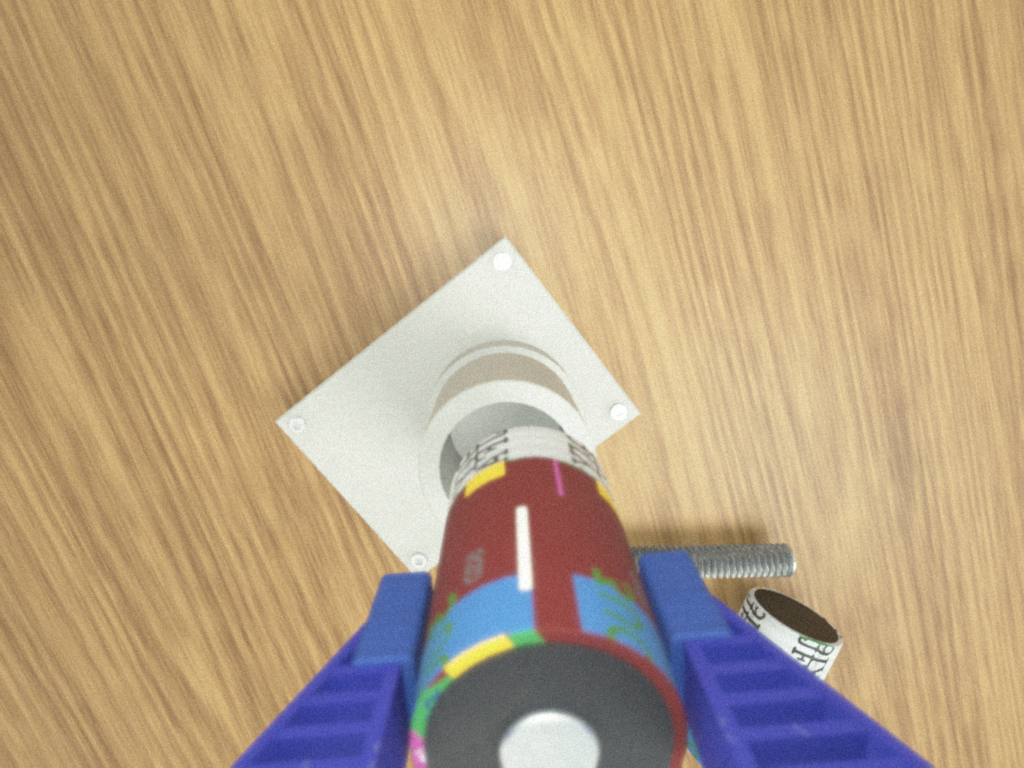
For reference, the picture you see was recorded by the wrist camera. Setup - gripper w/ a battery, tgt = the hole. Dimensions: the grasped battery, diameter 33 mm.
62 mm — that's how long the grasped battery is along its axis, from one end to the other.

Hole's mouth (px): (507, 468)
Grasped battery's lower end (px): (529, 499)
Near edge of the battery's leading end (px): (522, 425)
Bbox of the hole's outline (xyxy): [439, 401, 575, 531]
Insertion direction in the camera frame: [-0.03, -0.21, 0.98]
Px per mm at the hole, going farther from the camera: 3.9
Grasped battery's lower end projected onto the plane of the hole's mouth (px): (524, 460)
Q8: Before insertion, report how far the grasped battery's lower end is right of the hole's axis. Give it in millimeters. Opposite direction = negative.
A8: 4.2
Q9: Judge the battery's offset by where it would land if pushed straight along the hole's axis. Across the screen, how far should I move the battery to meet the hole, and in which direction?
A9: 4.2 mm to the left
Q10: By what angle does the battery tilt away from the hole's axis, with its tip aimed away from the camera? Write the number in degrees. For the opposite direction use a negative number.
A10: -5.5
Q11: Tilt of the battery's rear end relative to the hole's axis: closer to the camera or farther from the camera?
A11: Farther
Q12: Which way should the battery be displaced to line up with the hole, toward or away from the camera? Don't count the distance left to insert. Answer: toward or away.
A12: away
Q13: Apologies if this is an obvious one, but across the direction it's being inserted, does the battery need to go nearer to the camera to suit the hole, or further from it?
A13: further
